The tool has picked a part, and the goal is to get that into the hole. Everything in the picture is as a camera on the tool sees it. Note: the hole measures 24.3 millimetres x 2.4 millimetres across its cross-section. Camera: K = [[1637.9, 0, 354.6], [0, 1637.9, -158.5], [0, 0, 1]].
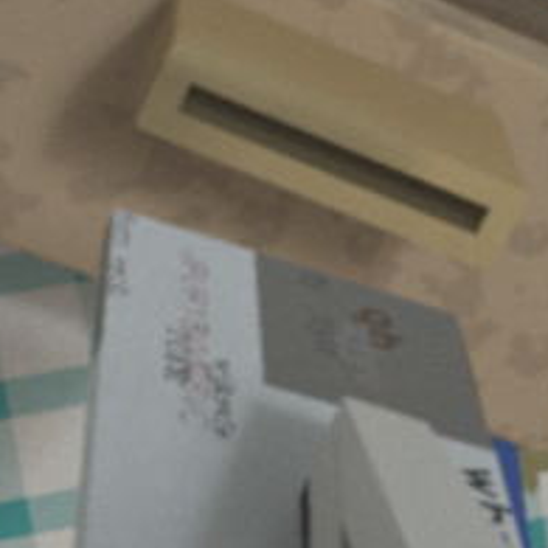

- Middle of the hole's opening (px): x=335, y=160
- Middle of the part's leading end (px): x=282, y=273
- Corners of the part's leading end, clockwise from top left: x=114, y=206, x=456, y=312, x=443, y=338, x=102, y=233
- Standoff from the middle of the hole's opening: 13.2 mm
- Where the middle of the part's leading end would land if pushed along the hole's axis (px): x=279, y=183
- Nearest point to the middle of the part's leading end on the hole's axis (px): x=346, y=248
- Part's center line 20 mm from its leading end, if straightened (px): x=290, y=460
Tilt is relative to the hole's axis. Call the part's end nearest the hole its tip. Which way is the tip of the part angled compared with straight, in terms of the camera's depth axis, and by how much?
Toward the camera, 3°
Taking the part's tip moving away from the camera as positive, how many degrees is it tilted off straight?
-3°
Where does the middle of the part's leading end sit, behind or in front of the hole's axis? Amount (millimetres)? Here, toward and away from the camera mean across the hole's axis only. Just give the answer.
Behind, 1.4 mm
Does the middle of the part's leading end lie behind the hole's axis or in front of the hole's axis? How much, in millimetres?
Behind, 1.4 mm
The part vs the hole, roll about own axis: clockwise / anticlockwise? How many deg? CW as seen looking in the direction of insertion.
Anticlockwise, 4°
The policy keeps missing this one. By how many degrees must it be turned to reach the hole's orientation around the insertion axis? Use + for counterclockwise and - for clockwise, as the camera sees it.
-4°
